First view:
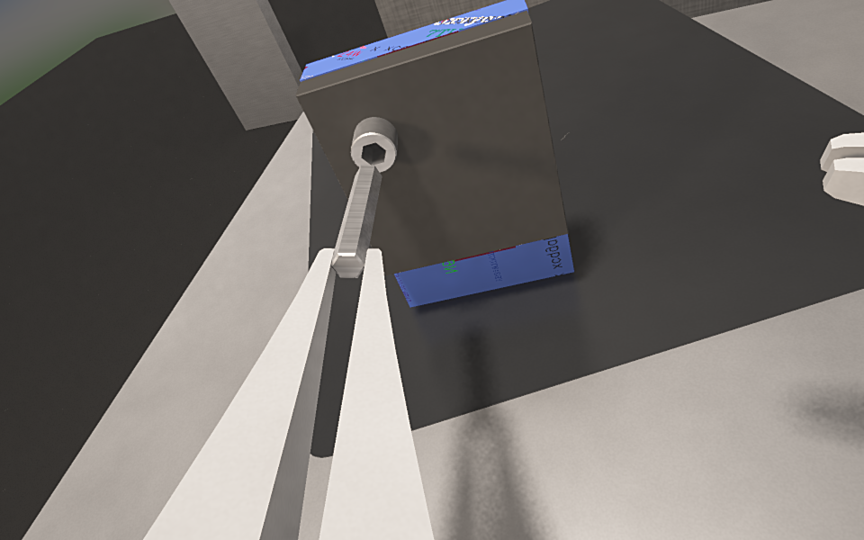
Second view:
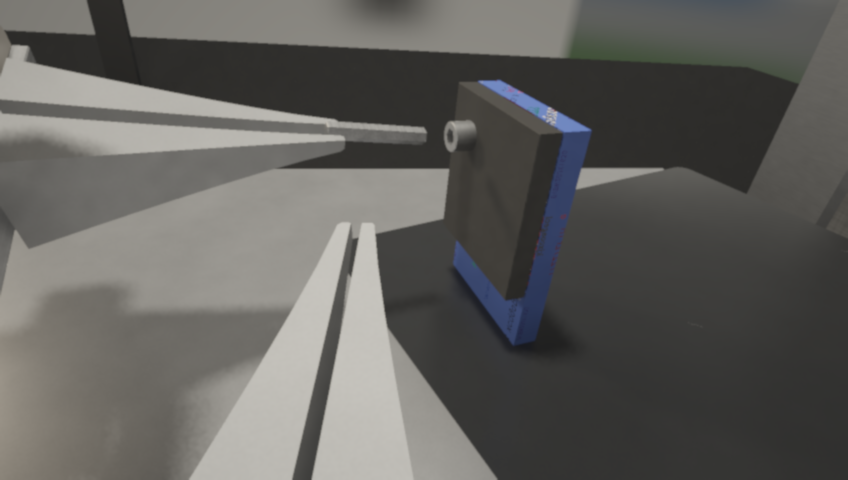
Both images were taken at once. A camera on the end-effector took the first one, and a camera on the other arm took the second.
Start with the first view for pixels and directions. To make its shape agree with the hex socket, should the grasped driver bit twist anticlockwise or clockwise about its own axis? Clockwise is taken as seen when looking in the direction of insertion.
anticlockwise

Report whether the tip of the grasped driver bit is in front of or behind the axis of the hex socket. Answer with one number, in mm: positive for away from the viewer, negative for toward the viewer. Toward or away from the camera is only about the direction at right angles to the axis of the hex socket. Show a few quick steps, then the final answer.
The first view: leading end at (368, 175), hex socket at (373, 154)
The second view: leading end at (423, 136), hex socket at (450, 137)
Let g be the gap along the axis, d the offset away from the first view's camera, and s the offset to the right in the first view
s ≈ -0.5 mm
In the first view it looks 6.0 mm out along the axis: 0.52 g + 0.86 d = 6.0
In the second view it looks 11.8 mm out along the axis: 0.91 g + 0.32 d - 0.27 s = 11.8
Solving: g = 13.2 mm, d = -1.0 mm
Final answer: -1.0

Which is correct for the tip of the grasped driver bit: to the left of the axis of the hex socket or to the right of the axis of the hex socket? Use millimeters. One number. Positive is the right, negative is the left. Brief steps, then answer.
Leading end at (368, 175), hex socket at (373, 154)
Gap along the axis ≈ 13.1 mm
Pushed straight in, it lands at (372, 151)
Its miss has a component of 1.7 px to the left
Scale that way ≈ 3.35 px/mm
Offset = 1.7 / 3.35 = 0.5 mm
Final answer: -0.5

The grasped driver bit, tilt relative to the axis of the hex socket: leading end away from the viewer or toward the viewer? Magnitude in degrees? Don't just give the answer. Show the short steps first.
If it were straight, the grasped driver bit would be seen about 33° from end-on
It's seen about 27° from end-on
Its back end leans 33 - 27 = 6° toward the viewer, so its leading end points away from the viewer
Final answer: away, 6°

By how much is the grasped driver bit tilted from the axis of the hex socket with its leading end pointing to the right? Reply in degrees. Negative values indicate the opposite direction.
+2
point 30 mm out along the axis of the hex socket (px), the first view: (365, 214)
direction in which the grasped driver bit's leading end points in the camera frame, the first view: [0.01, -0.58, 0.81]
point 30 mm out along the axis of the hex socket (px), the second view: (388, 140)
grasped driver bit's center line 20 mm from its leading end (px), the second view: (382, 133)
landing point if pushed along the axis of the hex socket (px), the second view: (450, 134)
